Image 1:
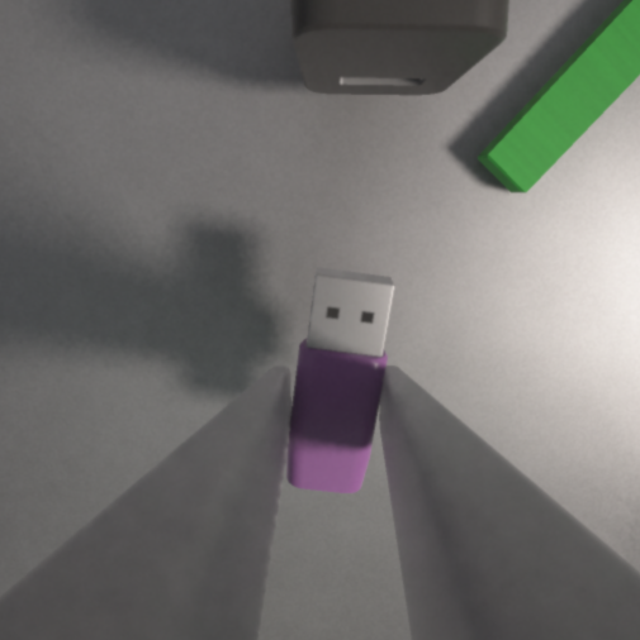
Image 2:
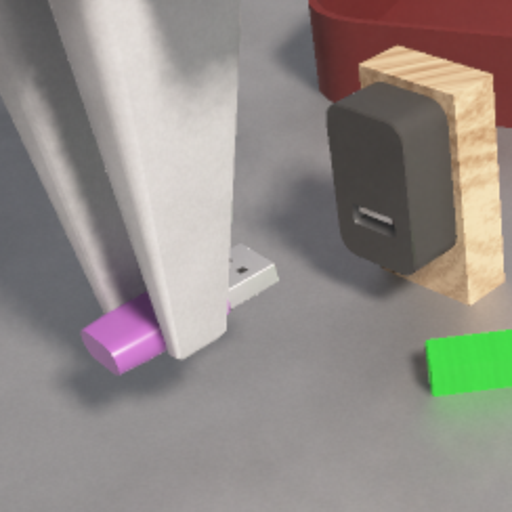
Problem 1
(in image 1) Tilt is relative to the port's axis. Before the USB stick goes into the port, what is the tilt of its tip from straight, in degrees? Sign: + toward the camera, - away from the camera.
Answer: +4.4°
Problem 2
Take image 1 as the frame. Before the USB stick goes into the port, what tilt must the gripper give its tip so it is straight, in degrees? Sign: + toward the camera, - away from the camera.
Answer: -4.4°
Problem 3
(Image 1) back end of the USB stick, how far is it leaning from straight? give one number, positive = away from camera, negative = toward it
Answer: +4.4°
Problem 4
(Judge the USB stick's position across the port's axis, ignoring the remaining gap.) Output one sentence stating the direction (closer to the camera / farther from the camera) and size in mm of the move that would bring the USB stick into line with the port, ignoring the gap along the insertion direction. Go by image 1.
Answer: Move it 3.3 mm farther from the camera.
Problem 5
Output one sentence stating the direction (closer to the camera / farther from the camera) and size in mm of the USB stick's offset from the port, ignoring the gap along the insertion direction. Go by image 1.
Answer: The USB stick is 3.3 mm closer to the camera.
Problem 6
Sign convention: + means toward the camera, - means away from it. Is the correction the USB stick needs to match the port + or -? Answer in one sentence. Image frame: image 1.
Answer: The correction is -.
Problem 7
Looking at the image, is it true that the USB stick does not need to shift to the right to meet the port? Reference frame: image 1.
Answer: No
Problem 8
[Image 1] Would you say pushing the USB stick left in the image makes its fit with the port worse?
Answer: Yes
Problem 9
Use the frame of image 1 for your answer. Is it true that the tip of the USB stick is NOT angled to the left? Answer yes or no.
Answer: yes
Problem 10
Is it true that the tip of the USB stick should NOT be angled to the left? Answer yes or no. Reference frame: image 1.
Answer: no
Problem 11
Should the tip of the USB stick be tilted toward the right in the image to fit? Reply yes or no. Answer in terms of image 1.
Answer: no
